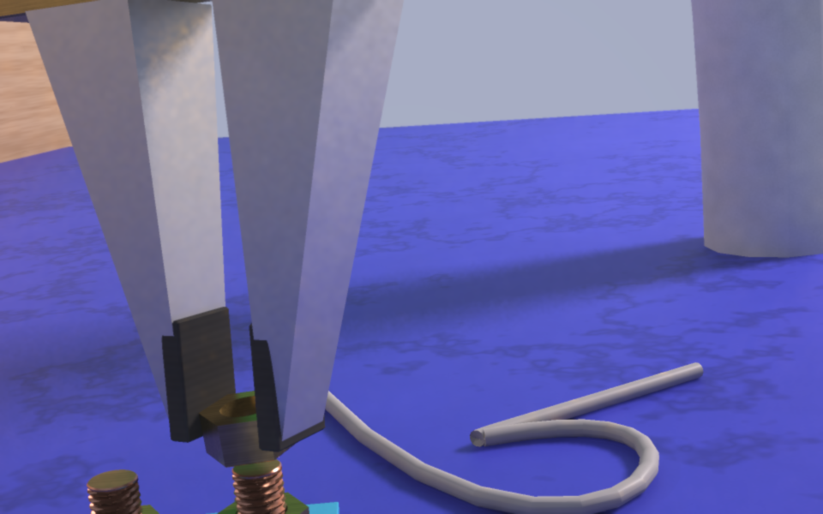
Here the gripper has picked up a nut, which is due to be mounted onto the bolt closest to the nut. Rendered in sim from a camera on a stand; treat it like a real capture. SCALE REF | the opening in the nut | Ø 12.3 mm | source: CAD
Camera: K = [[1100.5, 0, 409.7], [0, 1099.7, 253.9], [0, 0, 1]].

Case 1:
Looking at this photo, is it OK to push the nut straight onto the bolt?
No. Tilt the nut's top 4° right and 2° away from the camera, pivoting on its bottom. Then guide it straight on.
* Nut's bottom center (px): [254, 447]
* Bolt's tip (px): [256, 466]
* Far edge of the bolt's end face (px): [255, 457]
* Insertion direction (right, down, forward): [0.08, 0.98, 0.20]
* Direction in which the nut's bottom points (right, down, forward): [0.13, 0.96, 0.25]
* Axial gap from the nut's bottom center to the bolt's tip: 5 mm
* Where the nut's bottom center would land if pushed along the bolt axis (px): [256, 466]
